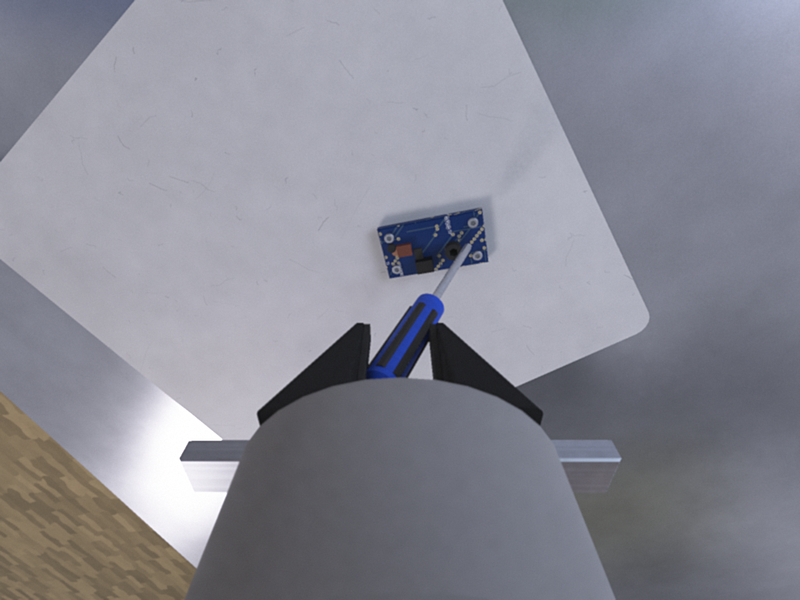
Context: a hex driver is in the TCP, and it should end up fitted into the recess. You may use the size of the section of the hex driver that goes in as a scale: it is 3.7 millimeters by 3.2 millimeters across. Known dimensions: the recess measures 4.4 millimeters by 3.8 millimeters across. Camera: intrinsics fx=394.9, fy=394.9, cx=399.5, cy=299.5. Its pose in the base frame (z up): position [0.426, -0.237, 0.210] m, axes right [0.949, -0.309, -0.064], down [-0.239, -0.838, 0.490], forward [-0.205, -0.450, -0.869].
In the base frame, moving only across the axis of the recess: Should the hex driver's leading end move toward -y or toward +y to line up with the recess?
-y
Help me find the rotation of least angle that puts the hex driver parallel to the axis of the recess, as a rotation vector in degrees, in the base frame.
[0, 22, 0]
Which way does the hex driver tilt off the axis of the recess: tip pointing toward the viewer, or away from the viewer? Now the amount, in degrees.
Toward, 2.1 deg
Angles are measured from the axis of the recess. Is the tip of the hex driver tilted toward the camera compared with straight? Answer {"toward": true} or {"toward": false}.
{"toward": true}
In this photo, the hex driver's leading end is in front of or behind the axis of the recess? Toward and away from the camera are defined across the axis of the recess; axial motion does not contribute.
In front
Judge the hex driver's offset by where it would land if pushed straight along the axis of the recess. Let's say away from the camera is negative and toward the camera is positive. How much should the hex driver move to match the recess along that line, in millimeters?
-5.2 mm
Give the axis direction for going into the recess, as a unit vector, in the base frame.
[0.00, 0.00, -1.00]
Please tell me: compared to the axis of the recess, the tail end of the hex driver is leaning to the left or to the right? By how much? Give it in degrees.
Left, 21.9 deg
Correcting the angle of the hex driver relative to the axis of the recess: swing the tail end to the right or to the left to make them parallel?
Right
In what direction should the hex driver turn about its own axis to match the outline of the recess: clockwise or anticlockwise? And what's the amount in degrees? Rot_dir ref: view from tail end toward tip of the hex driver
Hard to tell from this view: somewhere between 5.0 deg anticlockwise and 41.0 deg anticlockwise. I'd look again from closer, or from another side.
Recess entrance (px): [453, 252]
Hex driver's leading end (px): [468, 246]
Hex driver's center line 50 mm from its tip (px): [432, 302]
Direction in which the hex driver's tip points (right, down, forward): [0.41, -0.55, 0.73]
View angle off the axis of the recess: 22.8 deg
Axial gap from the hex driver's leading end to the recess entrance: 0.83 cm
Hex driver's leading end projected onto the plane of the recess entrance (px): [466, 240]
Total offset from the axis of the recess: 0.93 cm
